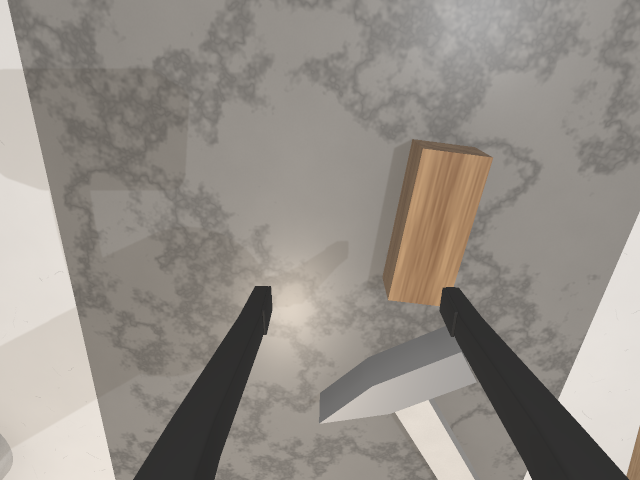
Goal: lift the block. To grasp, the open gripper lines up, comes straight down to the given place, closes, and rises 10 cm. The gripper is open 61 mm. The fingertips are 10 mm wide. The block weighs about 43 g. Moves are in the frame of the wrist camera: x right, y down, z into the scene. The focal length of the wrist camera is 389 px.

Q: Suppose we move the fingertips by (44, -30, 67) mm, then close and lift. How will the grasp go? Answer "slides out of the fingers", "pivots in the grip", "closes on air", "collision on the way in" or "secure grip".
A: secure grip
